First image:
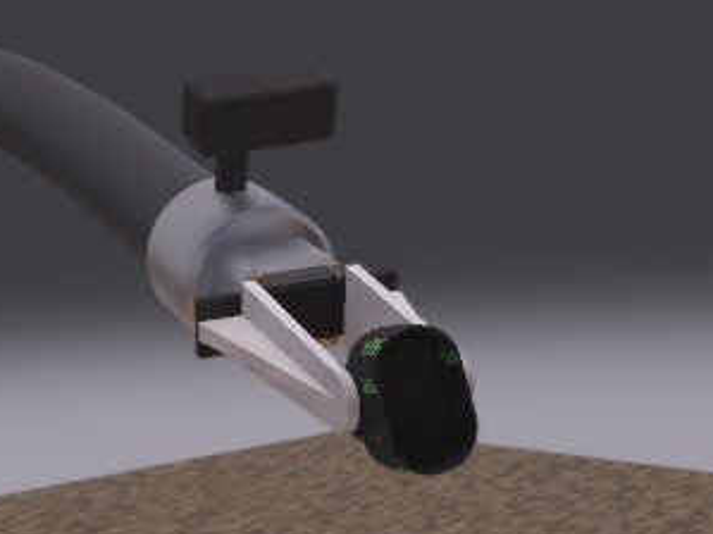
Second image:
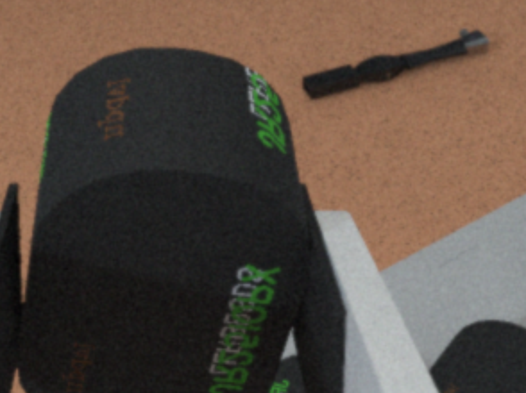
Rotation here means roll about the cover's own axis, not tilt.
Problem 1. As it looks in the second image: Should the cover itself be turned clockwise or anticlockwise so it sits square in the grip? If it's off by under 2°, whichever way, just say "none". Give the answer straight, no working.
anticlockwise

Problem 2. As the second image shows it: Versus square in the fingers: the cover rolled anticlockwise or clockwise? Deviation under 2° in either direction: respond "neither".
clockwise

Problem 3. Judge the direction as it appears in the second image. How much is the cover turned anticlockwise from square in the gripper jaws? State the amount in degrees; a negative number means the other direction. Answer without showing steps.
-9
